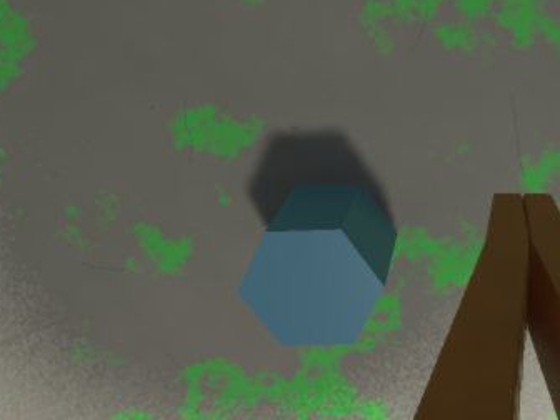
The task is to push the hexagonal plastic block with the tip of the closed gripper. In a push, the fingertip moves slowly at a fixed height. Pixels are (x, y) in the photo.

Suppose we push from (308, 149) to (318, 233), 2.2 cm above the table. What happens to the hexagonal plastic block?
It slides along with almost no turn.
